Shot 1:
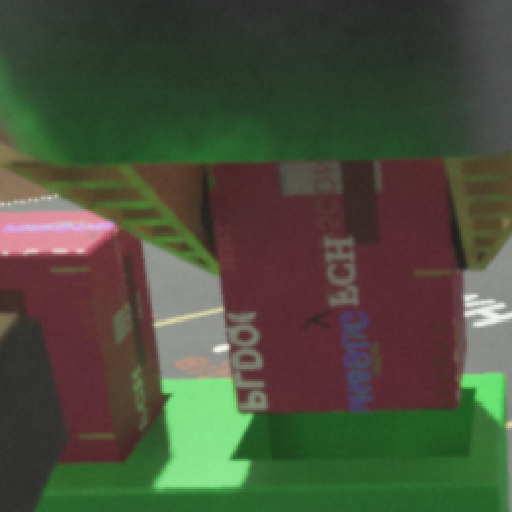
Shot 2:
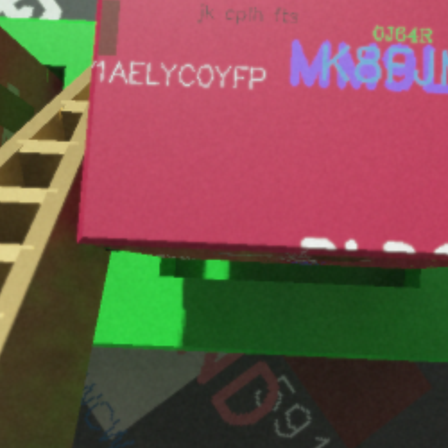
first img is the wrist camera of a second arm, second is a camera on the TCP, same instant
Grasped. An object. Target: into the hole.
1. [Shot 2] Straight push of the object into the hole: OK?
Yes. It's lined up and straight, so push it straight in.
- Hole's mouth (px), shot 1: [360, 421]
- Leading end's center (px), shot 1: [358, 381]
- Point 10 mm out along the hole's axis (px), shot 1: [356, 372]
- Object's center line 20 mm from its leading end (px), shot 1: [349, 279]
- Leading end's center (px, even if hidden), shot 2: [295, 164]
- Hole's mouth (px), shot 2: [294, 177]
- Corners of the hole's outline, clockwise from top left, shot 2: [173, 70], [424, 82], [420, 288], [158, 276]
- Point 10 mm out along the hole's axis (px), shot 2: [295, 169]
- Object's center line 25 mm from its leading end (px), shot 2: [295, 141]
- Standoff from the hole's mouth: 7.7 mm
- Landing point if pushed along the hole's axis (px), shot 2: [295, 170]
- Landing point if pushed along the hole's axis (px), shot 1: [361, 419]
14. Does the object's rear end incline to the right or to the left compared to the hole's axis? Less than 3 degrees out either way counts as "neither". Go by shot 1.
neither
